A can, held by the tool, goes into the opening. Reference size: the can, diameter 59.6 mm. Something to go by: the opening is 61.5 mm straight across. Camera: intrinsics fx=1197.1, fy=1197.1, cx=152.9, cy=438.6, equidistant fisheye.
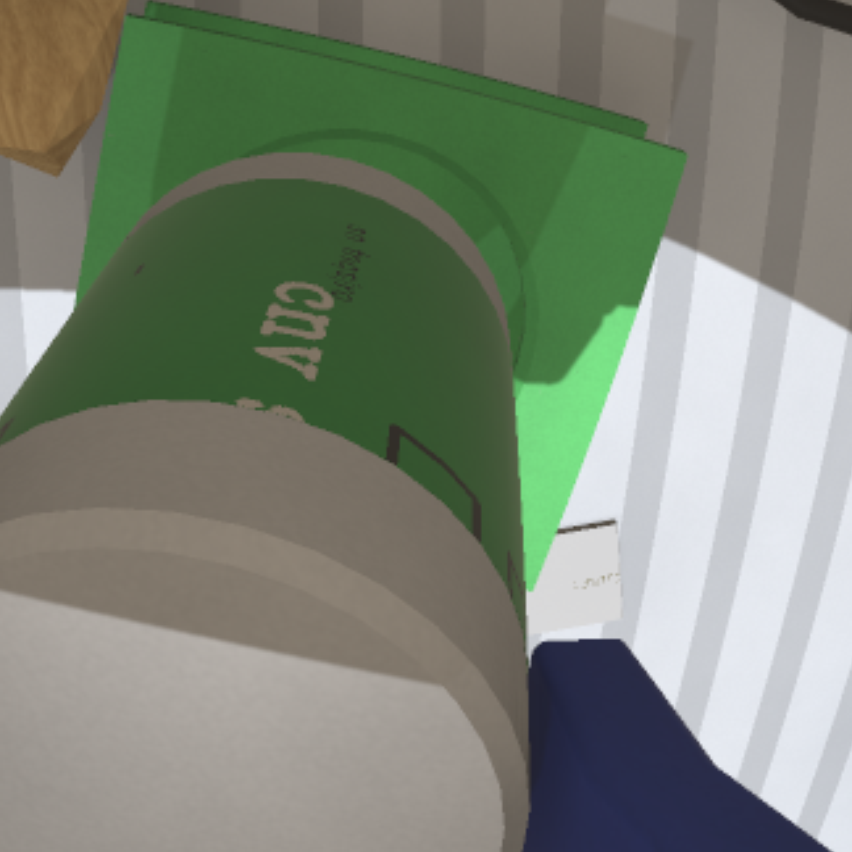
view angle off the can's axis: 27°
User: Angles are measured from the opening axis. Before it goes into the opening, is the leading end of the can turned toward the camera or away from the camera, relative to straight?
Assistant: toward
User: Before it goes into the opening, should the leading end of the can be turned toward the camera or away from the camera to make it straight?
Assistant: away
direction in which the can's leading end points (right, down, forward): [0.23, -0.50, 0.84]
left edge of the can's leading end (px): [116, 342]
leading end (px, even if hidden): [302, 347]
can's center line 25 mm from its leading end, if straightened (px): [300, 421]
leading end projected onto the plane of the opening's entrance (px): [303, 292]
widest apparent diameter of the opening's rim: 368 px
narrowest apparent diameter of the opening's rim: 345 px
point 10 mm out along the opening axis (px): [344, 346]
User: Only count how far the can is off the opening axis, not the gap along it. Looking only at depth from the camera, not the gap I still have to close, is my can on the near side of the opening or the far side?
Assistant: It's on the near side.
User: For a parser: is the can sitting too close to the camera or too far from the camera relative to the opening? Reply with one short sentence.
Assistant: It is too close to the camera.
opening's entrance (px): [342, 324]
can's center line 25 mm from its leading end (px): [278, 433]
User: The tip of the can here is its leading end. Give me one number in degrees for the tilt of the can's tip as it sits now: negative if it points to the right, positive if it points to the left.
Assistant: -6°
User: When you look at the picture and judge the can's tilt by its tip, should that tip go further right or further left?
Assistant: The tip should go further left.
